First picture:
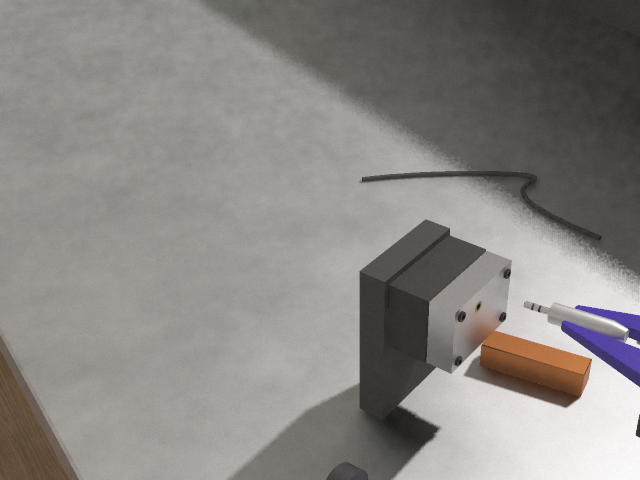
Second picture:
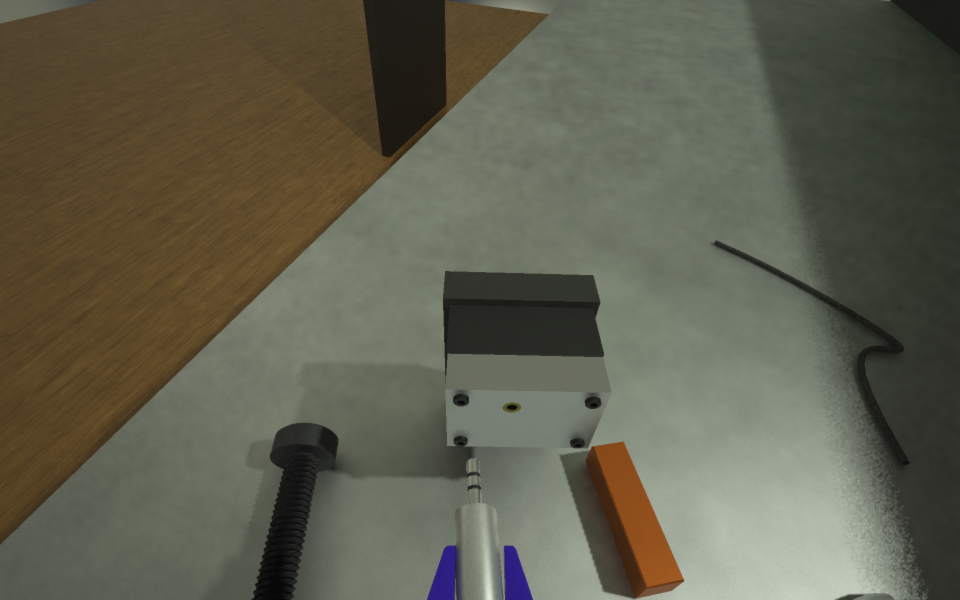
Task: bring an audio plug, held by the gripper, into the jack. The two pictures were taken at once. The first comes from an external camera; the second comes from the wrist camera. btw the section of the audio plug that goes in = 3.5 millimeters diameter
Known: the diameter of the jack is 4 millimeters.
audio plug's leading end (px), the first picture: (524, 304)
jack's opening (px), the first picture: (478, 306)
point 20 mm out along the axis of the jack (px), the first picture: (512, 320)
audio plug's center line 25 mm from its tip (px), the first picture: (573, 319)
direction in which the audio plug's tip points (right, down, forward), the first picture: [-0.82, -0.26, 0.52]
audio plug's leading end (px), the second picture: (472, 460)
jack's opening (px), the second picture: (511, 407)
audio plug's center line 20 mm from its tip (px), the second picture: (476, 537)
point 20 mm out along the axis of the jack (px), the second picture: (514, 460)
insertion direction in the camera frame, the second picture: [0.00, -0.71, 0.71]
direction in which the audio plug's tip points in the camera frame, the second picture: [-0.06, -0.67, 0.74]
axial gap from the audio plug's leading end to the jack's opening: 32.5 mm
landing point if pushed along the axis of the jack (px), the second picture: (473, 364)
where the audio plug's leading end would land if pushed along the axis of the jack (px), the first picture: (466, 280)

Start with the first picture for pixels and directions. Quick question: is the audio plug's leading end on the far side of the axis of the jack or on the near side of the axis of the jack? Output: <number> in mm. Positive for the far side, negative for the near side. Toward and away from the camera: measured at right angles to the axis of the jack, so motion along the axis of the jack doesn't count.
-27.5

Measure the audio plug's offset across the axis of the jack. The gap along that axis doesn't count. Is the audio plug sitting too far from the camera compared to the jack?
No

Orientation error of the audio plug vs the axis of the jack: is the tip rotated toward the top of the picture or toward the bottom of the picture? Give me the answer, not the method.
down

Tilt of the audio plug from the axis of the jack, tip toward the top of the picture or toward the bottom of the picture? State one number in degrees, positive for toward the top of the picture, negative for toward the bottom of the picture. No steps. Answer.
-4

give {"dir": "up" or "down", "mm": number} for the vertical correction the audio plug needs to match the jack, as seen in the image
{"dir": "down", "mm": 10.2}
